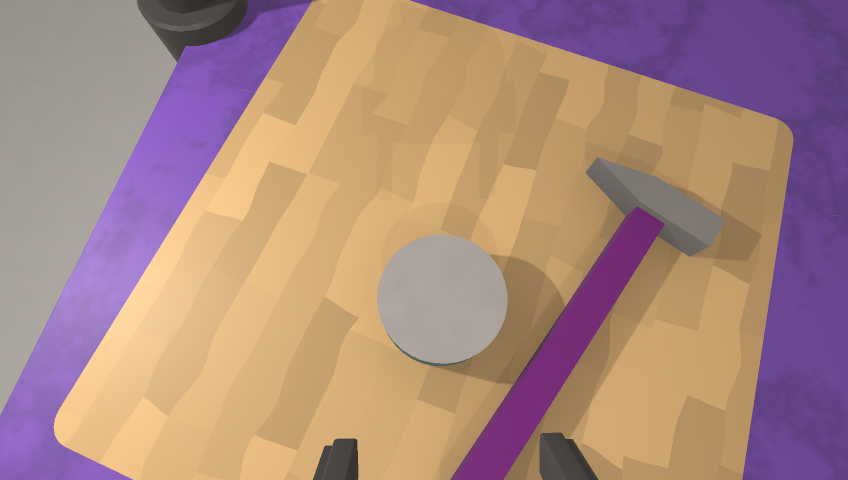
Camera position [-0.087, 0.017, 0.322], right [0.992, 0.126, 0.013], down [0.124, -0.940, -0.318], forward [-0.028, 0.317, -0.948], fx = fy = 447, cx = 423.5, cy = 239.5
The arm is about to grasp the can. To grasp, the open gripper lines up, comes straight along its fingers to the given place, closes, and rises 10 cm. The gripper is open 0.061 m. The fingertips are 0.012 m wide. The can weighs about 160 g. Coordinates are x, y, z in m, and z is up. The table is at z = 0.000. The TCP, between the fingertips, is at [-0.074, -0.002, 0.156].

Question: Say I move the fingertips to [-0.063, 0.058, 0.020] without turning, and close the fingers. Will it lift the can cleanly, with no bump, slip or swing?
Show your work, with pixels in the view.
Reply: Open fingertips: [416, 332] and [507, 330]
Their height above the table: 0.020 m
Way in: a finger hits the can at [408, 353].
Answer: No.
